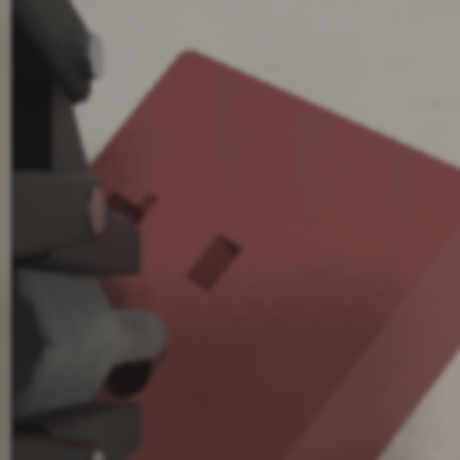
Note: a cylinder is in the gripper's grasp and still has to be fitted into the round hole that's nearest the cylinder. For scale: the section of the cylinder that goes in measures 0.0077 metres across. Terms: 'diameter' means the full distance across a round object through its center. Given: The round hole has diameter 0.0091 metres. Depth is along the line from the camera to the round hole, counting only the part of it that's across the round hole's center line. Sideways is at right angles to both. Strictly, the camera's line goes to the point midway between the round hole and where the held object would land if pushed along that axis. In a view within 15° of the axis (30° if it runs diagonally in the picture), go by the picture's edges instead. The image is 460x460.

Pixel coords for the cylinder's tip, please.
(142, 335)

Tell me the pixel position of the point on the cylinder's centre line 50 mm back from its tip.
(30, 339)

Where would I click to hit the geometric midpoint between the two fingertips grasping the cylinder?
(57, 338)

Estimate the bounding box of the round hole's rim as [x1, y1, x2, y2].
[103, 348, 151, 398]

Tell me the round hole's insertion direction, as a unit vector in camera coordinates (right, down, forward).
[0.42, 0.42, 0.80]

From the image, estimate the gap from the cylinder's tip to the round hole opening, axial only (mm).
9.8 mm

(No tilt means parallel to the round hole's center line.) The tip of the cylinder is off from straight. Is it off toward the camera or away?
away

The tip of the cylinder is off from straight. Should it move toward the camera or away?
toward

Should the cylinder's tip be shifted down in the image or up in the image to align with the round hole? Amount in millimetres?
down, 6.3 mm

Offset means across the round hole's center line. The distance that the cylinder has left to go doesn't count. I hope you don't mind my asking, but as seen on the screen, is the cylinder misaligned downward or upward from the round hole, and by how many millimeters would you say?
Upward, 6.3 mm

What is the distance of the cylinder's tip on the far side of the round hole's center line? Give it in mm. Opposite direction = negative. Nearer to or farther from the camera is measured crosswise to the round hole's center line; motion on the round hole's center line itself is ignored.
-4.1
